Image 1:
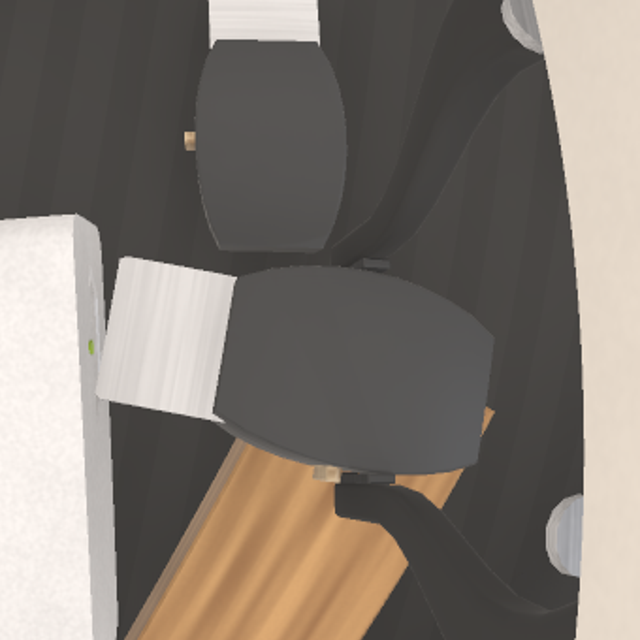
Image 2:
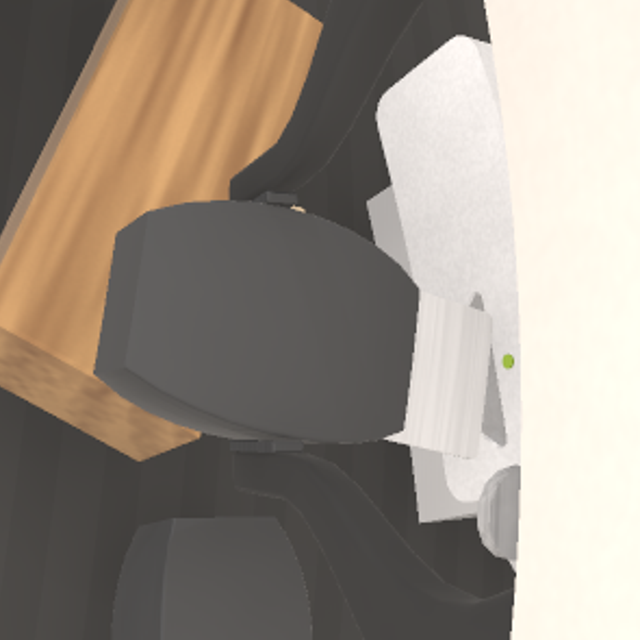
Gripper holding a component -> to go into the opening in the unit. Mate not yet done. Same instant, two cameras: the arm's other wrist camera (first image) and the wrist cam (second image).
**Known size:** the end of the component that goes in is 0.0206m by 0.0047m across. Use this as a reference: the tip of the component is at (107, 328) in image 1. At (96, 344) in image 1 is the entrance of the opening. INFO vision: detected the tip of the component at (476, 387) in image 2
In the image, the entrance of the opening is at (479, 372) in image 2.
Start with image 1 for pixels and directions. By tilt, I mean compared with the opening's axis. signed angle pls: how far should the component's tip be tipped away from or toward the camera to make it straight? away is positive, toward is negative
+5.1°
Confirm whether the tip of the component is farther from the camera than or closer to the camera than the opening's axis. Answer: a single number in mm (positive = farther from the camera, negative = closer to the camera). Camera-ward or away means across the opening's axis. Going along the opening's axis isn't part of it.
-0.7
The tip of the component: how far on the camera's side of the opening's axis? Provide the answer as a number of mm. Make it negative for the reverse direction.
0.7
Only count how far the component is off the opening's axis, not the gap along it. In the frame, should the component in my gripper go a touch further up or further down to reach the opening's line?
down
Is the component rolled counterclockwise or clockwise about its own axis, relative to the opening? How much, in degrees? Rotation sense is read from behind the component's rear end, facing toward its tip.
clockwise, 11.4°
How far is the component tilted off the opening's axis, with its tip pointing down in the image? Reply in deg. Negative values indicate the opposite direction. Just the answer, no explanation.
-12.7
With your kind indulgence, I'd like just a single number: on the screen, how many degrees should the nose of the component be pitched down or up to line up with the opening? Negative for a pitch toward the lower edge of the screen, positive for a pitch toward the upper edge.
-12.7°
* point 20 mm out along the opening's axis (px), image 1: (237, 340)
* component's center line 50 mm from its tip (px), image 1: (440, 396)
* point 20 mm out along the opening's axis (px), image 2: (377, 370)
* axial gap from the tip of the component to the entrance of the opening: 1.8 mm
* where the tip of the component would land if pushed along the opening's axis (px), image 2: (485, 387)
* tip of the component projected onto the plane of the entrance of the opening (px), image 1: (94, 328)
